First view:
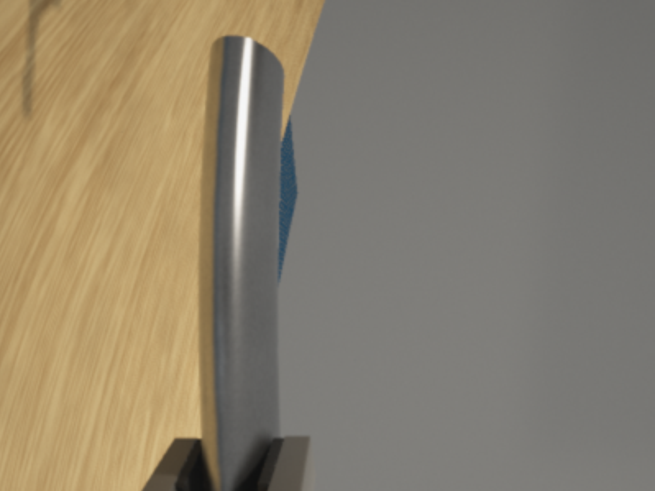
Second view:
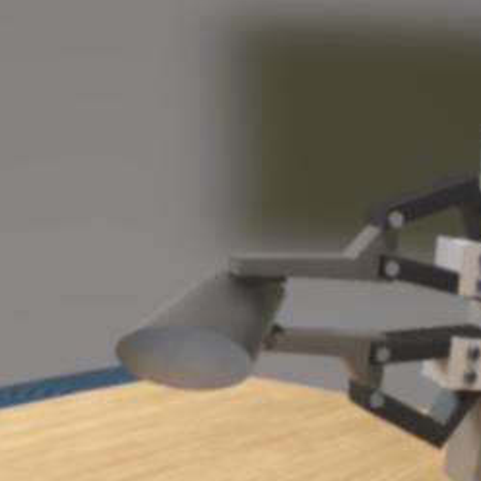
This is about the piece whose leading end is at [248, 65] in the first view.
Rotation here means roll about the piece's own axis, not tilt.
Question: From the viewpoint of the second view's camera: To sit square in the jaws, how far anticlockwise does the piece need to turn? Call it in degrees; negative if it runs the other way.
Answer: +2
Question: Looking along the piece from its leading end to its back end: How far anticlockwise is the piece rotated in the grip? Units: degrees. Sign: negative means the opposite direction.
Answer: -2
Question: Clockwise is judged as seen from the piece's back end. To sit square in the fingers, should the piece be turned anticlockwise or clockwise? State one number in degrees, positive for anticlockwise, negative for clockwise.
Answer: -2
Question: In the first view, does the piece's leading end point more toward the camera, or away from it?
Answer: Away
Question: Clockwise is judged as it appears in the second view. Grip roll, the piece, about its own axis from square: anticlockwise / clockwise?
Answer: Clockwise
